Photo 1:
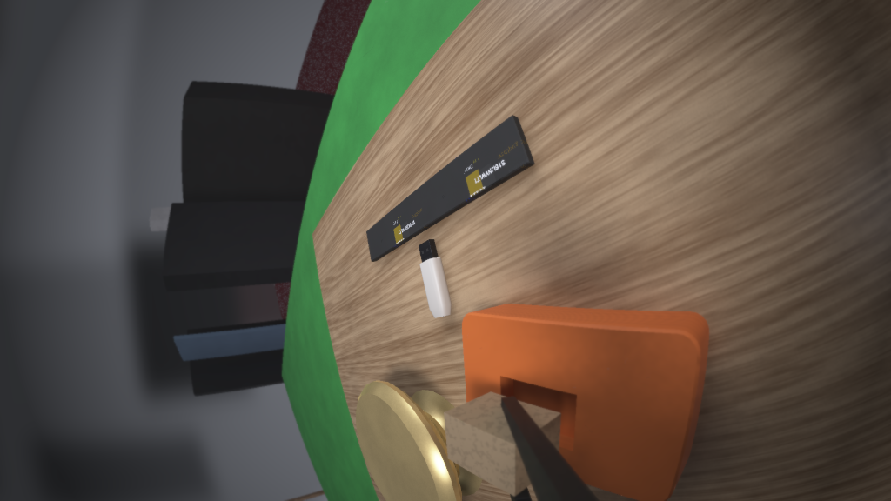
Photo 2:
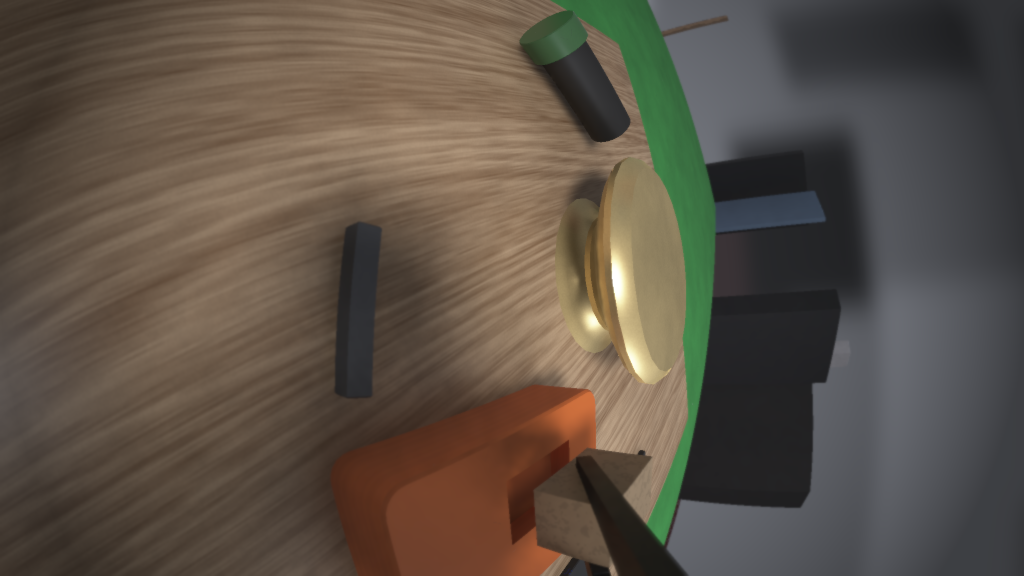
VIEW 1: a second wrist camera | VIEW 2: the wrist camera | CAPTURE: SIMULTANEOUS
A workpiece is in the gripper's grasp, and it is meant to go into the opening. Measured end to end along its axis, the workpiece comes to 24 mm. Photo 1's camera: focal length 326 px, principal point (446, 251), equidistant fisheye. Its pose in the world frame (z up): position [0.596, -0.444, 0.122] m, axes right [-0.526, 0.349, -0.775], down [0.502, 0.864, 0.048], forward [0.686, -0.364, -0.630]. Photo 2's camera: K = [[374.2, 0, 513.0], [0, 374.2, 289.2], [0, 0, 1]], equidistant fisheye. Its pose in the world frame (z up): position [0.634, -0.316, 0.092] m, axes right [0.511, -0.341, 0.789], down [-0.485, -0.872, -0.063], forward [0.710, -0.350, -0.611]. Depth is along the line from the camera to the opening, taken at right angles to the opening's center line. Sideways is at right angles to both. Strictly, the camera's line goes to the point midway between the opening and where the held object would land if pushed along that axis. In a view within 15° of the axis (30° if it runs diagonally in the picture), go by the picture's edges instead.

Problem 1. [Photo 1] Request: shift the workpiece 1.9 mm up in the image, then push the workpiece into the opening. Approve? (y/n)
Yes. It's already straight, so go ahead.
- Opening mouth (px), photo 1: (535, 412)
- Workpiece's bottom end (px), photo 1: (523, 425)
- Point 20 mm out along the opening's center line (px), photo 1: (501, 433)
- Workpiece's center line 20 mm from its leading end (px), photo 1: (485, 448)
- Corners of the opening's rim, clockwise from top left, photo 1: (500, 375), (576, 394), (572, 451), (501, 425)
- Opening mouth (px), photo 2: (542, 490)
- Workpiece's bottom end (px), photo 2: (564, 494)
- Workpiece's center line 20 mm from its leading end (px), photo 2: (621, 506)
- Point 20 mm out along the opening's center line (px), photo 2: (596, 503)
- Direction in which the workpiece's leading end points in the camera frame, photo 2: [-0.79, 0.06, 0.61]
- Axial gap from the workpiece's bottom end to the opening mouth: 9.1 mm
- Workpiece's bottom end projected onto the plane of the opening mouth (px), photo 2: (540, 488)
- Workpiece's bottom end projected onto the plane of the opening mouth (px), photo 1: (537, 416)

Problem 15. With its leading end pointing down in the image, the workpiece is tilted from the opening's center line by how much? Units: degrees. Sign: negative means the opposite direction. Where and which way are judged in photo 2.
0.1
